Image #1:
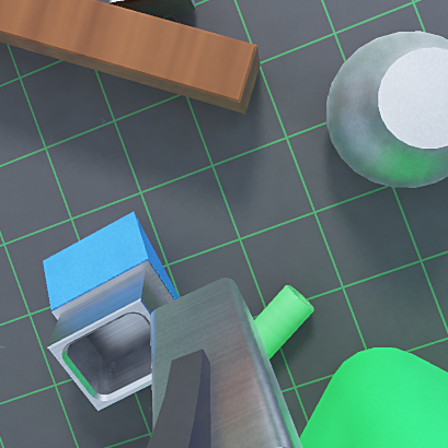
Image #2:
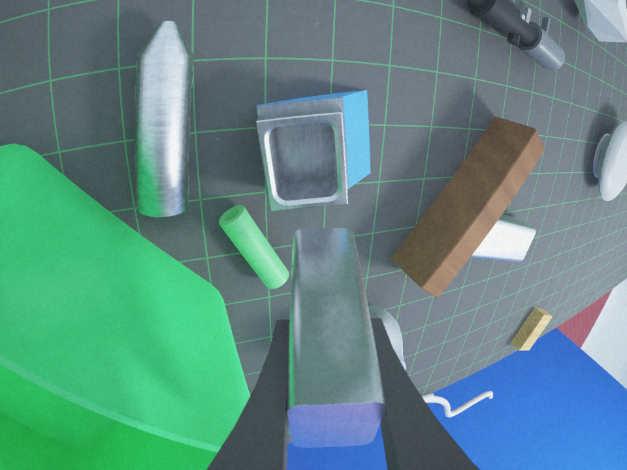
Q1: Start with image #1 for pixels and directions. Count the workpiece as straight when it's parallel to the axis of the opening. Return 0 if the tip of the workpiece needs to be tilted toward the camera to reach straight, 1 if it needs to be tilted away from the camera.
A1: 0
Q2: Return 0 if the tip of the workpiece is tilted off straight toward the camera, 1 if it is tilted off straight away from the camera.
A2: 1
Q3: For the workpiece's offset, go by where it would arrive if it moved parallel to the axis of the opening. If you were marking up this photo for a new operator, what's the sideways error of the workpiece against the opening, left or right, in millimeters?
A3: Right, 22.0 mm
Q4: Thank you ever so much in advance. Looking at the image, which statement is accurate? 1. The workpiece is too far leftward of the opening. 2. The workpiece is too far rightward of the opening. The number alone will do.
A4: 2
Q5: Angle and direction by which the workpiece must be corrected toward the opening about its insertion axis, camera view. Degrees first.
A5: 5° counterclockwise
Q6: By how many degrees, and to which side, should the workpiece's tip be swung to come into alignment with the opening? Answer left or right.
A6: 4 degrees, right
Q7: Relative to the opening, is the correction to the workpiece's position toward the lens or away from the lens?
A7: Away from the lens
